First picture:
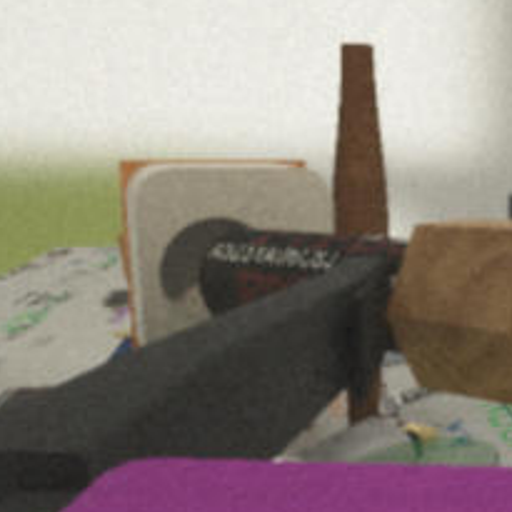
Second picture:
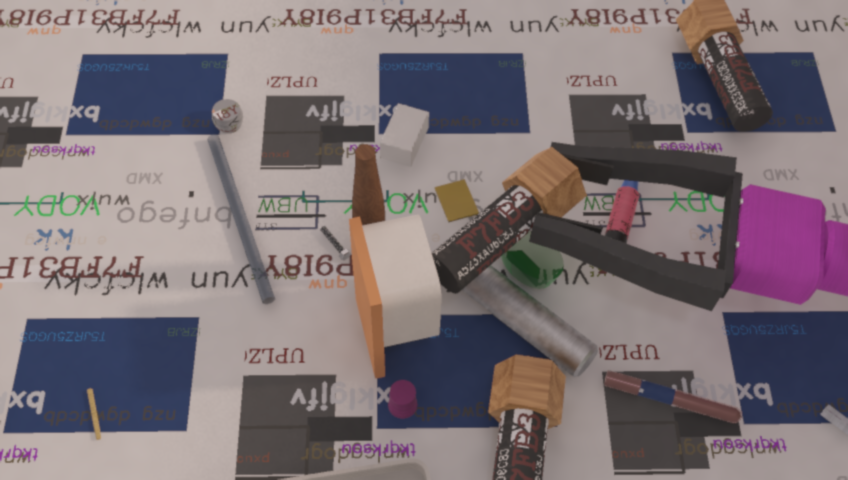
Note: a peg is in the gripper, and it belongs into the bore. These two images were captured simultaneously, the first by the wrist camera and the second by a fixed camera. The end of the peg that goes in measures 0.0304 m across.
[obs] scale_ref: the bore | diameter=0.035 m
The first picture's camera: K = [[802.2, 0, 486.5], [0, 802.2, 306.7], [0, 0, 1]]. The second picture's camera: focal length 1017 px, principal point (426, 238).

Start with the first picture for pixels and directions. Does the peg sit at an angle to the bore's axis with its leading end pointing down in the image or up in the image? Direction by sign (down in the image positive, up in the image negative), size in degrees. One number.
1
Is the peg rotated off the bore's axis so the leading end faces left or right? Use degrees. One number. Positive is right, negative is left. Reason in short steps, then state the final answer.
Leading end at (241, 277)
50 mm back along its center line: (364, 291)
If it were straight, that would be at (279, 309)
The difference has a component of 92.6 px right
At about 3.77 px/mm, that's 92.6 / 3.77 = 24.6 mm
Its back end leans asin(24.6 / 50) = 29° that way, so its leading end points left
Answer: -29
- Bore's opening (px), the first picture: (219, 273)
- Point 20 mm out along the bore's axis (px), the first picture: (231, 283)
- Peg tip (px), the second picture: (442, 274)
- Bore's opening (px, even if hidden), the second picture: (431, 283)
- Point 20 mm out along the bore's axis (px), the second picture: (462, 277)
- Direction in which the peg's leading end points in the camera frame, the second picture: [-0.72, 0.60, -0.35]
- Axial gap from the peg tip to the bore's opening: 8.6 mm
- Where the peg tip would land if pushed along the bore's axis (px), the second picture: (429, 277)
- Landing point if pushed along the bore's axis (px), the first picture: (235, 273)
